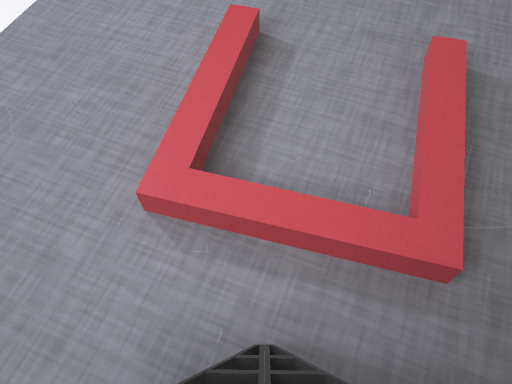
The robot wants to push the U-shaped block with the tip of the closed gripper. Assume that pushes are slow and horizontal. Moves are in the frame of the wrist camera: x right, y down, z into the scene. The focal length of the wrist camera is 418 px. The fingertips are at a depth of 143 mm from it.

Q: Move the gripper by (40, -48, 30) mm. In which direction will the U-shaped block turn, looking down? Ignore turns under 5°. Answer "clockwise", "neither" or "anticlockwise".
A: anticlockwise
